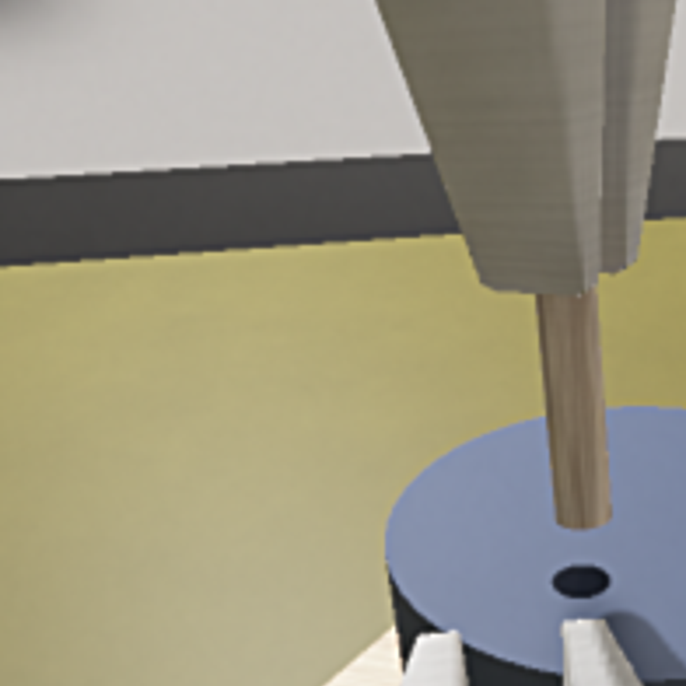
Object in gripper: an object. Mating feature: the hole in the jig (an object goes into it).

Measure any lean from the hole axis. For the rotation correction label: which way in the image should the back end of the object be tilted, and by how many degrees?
Right, 3°

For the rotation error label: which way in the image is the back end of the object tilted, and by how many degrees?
Left, 3°

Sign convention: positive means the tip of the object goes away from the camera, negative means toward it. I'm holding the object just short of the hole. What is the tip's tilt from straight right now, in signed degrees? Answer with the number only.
-7
